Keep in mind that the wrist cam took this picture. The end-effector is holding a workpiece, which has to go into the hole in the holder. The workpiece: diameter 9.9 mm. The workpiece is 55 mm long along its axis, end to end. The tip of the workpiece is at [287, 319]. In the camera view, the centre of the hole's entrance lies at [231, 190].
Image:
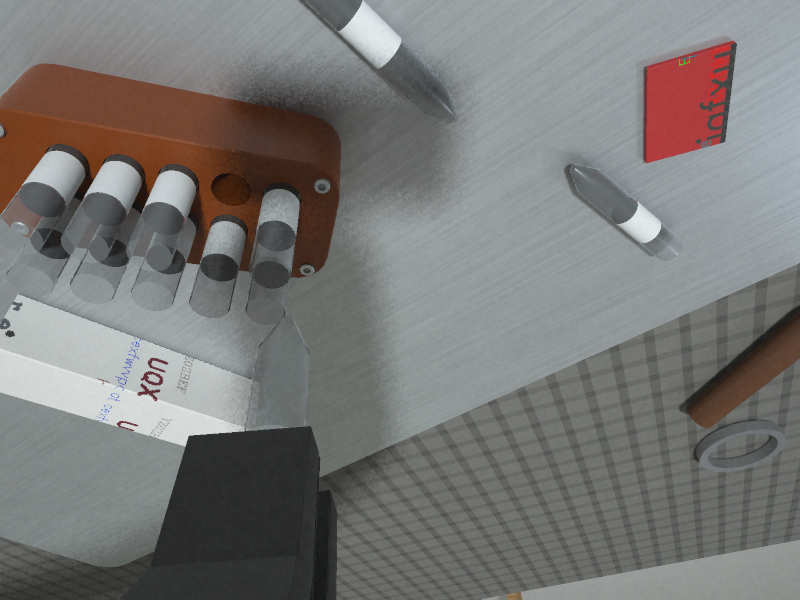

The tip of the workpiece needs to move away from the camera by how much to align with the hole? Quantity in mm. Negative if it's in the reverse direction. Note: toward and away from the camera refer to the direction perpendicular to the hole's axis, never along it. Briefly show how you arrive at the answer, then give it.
Tip at [287, 319], hole at [231, 190]
Gap along the axis ≈ 54.2 mm
Pushed straight in, it lands at [305, 170]
Its miss has a component of 36.0 px toward the camera
Scale that way ≈ 3.14 px/mm
Offset = 36.0 / 3.14 = 11.5 mm
So: 11.5
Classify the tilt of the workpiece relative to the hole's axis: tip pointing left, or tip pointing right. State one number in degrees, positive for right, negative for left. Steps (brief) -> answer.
Tip at [287, 319]
20 mm back along its center line: [277, 404]
If it were straight, that would be at [277, 404]
The difference has a component of 0.0 px left
At about 5.86 px/mm, that's 0.0 / 5.86 = 0.0 mm
Its tail end leans asin(0.0 / 20) = 0° that way
So: 0
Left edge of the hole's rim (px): [211, 185]
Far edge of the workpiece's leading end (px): [286, 324]
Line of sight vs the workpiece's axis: 47°
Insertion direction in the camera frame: [-0.05, -0.70, 0.71]
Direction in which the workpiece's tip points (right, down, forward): [-0.05, -0.70, 0.71]
